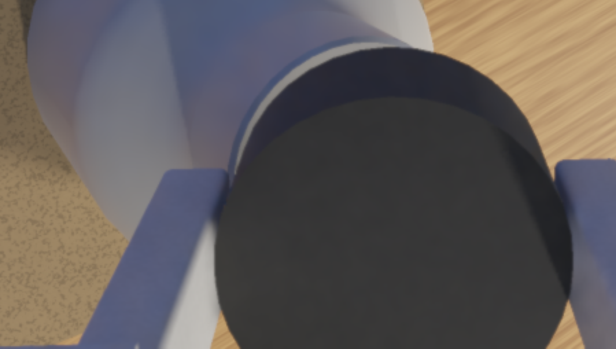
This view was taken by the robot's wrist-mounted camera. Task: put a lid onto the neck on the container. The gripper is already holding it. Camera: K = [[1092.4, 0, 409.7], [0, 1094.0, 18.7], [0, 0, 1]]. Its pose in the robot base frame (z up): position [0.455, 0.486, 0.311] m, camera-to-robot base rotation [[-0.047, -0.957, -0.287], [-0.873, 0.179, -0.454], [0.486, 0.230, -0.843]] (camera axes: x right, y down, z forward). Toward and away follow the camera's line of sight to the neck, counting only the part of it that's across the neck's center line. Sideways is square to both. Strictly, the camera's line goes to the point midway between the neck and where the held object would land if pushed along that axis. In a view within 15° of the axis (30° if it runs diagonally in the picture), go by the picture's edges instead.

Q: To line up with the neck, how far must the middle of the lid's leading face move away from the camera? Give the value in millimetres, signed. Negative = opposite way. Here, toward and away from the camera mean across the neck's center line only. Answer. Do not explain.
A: 0
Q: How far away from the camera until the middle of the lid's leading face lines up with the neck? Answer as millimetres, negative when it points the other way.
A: 0
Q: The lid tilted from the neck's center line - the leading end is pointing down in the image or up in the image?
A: up
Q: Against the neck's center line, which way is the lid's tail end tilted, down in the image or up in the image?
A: down
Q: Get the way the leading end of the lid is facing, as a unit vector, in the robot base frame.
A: [-0.04, -0.46, -0.89]
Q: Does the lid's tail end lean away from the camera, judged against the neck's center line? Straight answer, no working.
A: no
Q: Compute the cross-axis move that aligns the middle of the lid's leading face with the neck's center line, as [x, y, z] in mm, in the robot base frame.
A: [0.0, -0.1, 0.0]
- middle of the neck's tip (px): (354, 165)
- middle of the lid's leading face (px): (392, 195)
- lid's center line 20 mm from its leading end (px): (394, 255)
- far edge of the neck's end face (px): (432, 226)
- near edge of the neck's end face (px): (266, 96)
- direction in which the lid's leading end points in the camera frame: [-0.02, -0.25, 0.97]
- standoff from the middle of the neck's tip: 13 mm
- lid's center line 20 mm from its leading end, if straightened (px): (462, 249)
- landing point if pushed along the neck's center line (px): (354, 165)
